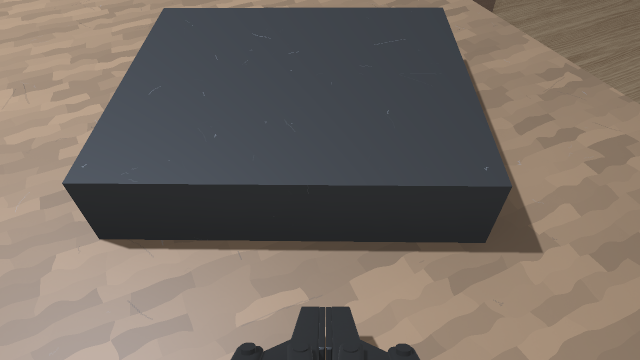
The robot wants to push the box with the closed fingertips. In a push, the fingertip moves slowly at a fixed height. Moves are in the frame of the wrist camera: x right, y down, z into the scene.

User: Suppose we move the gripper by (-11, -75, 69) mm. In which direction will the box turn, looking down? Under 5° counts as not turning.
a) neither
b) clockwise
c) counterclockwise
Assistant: a
